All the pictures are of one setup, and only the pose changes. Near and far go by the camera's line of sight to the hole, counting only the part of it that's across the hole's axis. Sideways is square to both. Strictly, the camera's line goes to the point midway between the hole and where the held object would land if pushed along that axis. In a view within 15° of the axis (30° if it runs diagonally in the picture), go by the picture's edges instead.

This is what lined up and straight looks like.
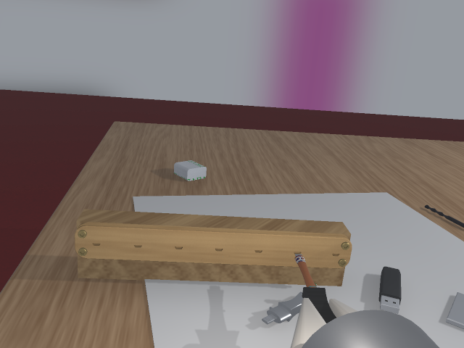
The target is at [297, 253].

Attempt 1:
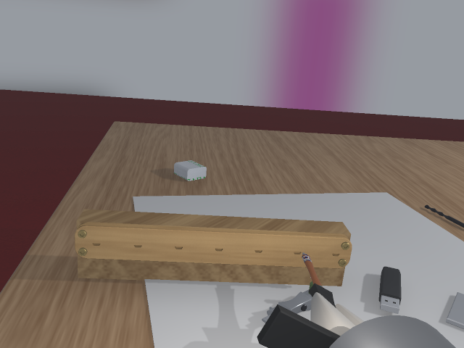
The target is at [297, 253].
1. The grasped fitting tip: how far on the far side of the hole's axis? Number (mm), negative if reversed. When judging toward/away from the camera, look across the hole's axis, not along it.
2.9
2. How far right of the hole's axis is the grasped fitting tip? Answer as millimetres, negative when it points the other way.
4.5
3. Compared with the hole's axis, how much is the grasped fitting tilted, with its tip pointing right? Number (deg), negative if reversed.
0.7
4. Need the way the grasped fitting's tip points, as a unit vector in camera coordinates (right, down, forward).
[-0.06, -0.32, 0.94]

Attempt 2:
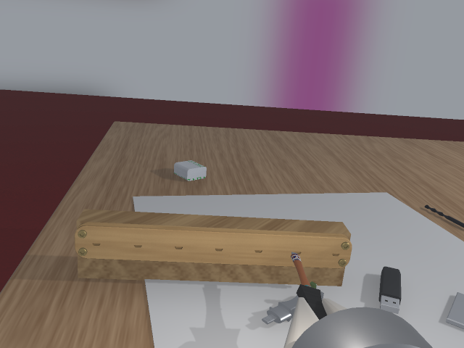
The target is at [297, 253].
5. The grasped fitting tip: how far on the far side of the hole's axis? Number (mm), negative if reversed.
-1.2
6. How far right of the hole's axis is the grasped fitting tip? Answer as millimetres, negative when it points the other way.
-2.2
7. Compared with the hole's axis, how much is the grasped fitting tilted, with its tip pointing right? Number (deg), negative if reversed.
0.8
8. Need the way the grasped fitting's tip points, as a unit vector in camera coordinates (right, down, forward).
[-0.06, -0.33, 0.94]

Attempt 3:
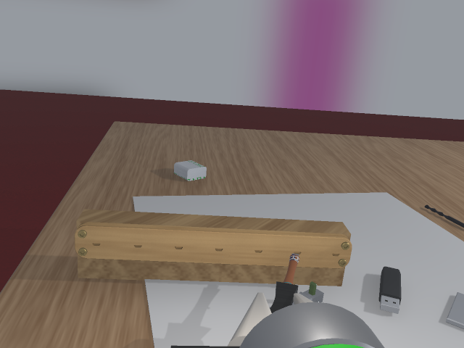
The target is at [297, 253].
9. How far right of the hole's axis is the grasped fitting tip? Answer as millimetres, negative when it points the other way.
-1.6
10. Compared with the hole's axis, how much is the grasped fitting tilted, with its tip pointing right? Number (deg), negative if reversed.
15.5
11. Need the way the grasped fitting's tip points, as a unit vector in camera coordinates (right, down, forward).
[0.24, -0.27, 0.93]

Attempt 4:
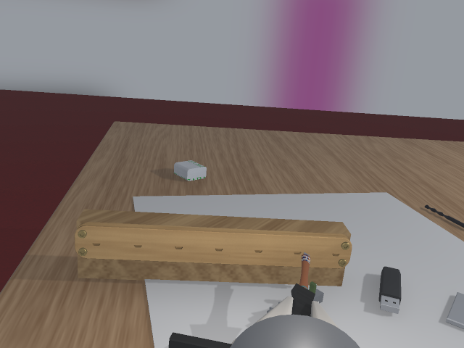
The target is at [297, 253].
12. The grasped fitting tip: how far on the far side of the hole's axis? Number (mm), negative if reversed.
3.1
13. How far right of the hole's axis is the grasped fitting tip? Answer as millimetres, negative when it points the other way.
5.5
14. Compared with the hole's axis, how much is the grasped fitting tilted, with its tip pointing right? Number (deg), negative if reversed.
14.1
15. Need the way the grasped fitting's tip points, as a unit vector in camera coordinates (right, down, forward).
[0.19, -0.34, 0.92]

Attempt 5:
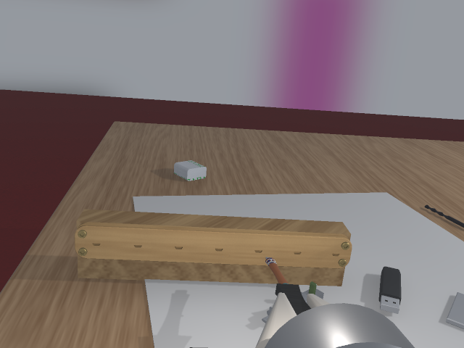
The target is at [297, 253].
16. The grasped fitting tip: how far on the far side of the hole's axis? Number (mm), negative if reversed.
-8.7
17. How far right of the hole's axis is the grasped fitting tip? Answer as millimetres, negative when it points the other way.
-19.8
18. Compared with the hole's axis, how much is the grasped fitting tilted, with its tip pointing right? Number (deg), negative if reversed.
-6.9
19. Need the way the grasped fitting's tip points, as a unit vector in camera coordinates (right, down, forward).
[-0.16, -0.21, 0.96]

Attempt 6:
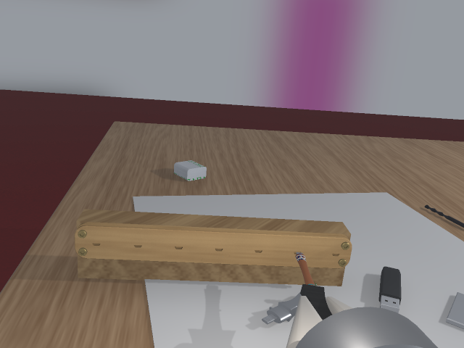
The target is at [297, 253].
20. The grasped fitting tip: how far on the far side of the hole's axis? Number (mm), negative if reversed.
-0.7
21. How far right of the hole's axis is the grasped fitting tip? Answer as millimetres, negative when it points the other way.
1.0
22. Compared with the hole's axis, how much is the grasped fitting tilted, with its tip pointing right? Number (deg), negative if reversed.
1.7
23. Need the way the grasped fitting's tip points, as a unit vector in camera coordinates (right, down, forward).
[-0.04, -0.31, 0.95]

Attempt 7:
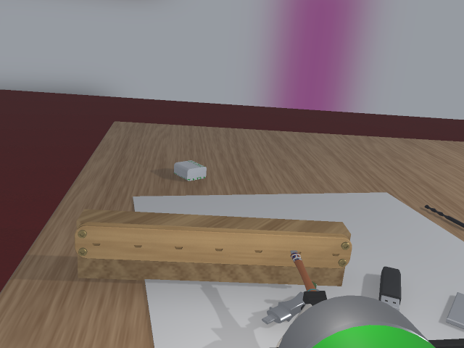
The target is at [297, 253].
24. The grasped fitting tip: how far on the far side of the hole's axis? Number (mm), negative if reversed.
-2.8
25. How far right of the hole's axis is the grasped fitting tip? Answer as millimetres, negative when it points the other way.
-2.1
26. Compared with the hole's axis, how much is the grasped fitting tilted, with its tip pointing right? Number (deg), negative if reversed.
-2.0
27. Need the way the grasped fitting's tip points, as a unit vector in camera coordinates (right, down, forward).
[-0.16, -0.43, 0.89]
